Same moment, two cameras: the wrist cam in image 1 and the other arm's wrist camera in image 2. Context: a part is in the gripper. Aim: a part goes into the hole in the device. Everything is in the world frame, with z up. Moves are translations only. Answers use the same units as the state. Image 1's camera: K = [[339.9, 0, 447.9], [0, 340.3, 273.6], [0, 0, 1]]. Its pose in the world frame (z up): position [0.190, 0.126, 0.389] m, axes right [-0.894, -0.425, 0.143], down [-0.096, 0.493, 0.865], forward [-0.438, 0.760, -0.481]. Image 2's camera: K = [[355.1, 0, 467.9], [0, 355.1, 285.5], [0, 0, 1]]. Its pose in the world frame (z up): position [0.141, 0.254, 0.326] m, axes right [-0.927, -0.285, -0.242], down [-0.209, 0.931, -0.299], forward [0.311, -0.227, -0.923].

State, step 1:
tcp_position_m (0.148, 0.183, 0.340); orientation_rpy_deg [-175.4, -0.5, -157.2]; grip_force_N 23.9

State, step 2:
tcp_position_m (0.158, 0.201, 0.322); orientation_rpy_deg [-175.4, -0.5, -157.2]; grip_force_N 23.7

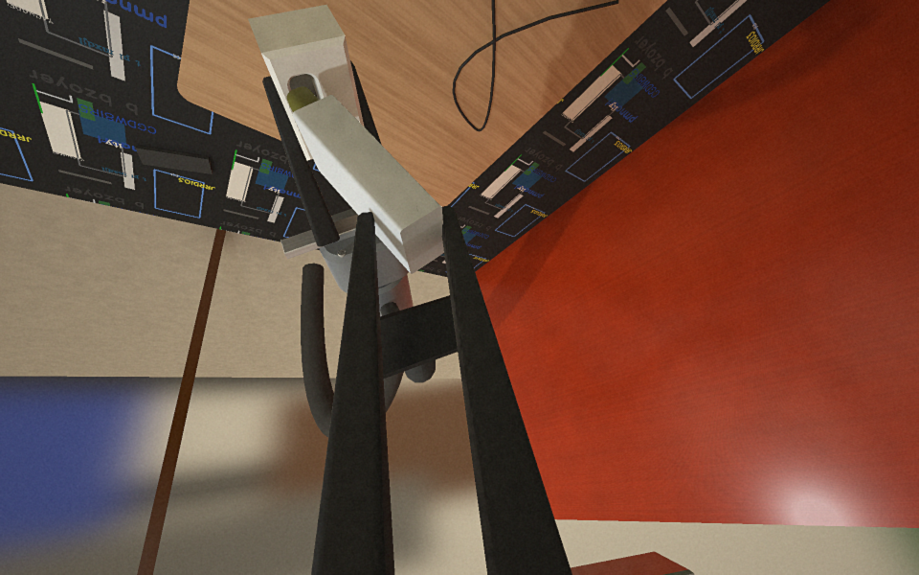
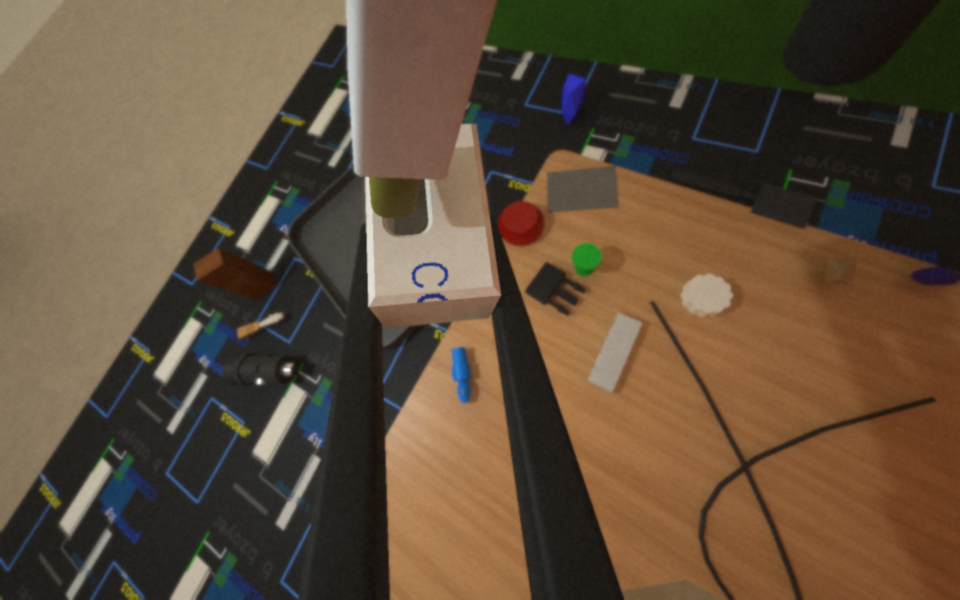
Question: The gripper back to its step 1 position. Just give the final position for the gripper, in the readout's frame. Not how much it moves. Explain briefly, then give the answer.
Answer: Now at (0.158, 0.201, 0.322)
Move by (-0.010, -0.018, 0.018)
x: 0.158 - 0.010 = 0.148
y: 0.201 - 0.018 = 0.183
z: 0.322 + 0.018 = 0.340
Final answer: (0.148, 0.183, 0.340)

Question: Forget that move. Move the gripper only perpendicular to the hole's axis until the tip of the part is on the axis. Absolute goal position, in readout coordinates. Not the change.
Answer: (0.155, 0.200, 0.321)
